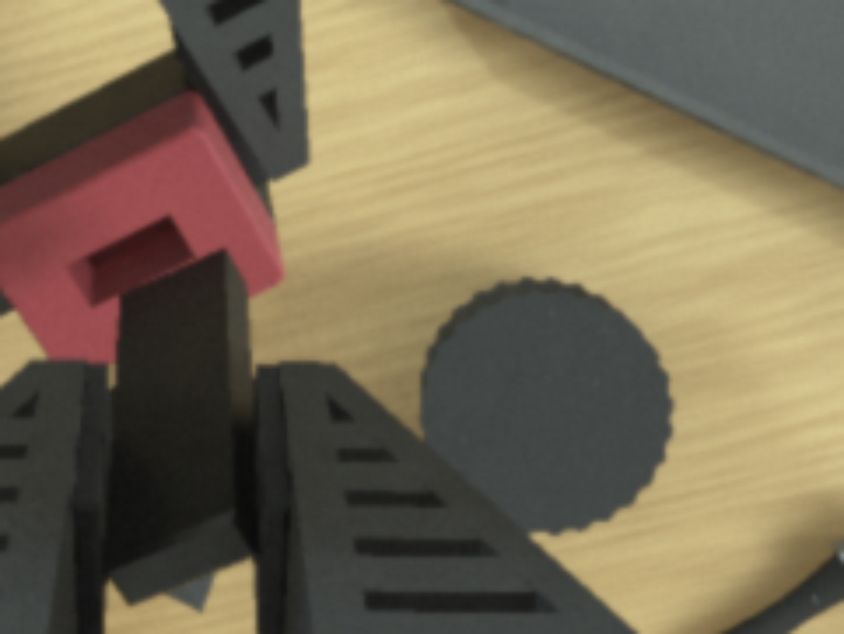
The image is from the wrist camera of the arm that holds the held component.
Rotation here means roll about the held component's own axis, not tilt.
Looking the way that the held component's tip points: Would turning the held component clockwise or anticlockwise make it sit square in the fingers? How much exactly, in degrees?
28.5 deg clockwise
